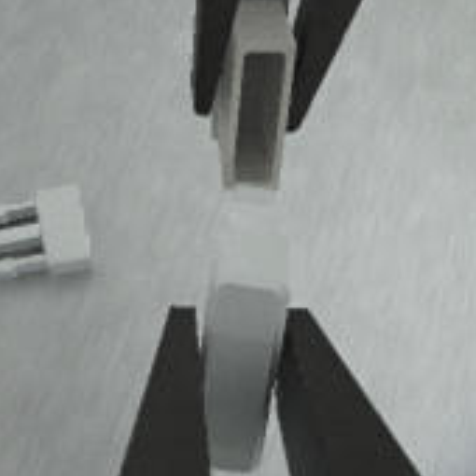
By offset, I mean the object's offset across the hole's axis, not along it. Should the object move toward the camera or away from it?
toward

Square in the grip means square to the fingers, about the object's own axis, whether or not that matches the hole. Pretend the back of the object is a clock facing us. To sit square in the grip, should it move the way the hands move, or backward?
It should move backward, 5°.

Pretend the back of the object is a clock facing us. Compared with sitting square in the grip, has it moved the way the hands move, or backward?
It has moved the way the hands move, 5°.

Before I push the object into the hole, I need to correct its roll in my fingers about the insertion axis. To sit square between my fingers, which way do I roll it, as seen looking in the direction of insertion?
Counterclockwise

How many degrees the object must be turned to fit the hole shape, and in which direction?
3° counterclockwise

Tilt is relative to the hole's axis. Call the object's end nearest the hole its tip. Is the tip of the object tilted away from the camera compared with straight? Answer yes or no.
yes

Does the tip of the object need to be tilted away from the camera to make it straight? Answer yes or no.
no

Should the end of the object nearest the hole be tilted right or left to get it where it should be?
left

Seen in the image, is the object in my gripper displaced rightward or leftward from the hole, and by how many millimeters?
Leftward, 5.6 mm

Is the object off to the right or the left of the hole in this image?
The left

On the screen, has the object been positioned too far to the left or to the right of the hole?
It has been positioned too far to the left.
